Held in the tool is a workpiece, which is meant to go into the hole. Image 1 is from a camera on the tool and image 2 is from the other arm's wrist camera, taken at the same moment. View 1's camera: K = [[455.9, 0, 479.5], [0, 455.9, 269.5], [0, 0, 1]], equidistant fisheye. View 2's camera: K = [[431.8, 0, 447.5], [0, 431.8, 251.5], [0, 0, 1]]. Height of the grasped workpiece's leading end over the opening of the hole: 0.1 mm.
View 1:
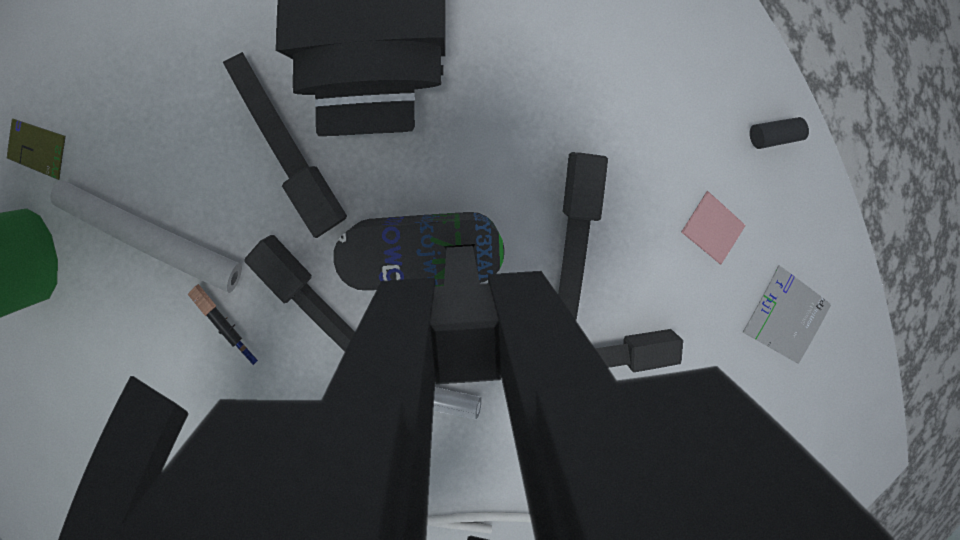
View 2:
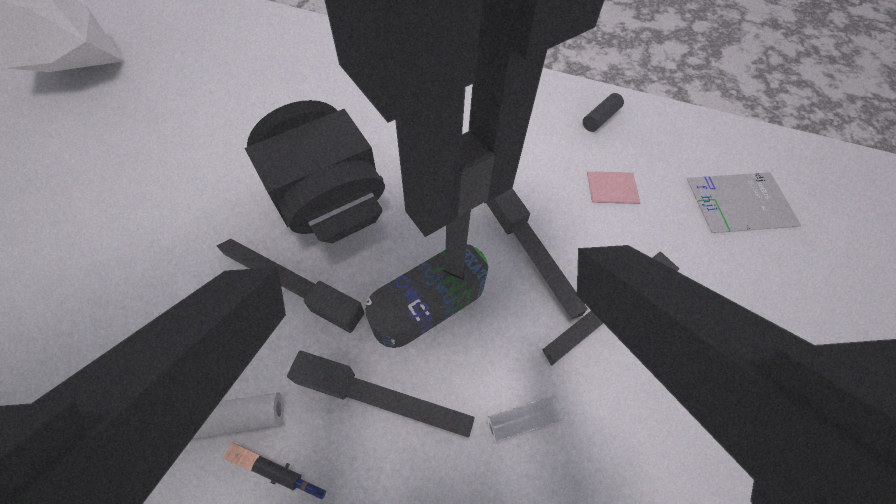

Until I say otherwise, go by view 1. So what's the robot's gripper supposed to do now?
It's lined up and straight, so guide it straight in.
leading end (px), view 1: [460, 254]
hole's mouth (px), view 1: [459, 253]
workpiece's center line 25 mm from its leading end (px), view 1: [461, 271]
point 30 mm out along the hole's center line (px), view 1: [461, 275]
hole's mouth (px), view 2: [455, 270]
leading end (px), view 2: [455, 269]
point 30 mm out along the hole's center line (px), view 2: [458, 239]
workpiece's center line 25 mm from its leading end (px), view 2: [458, 245]
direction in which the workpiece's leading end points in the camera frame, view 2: [-0.02, 0.48, 0.88]
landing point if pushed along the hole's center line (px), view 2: [455, 270]
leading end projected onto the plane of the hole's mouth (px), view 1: [459, 253]
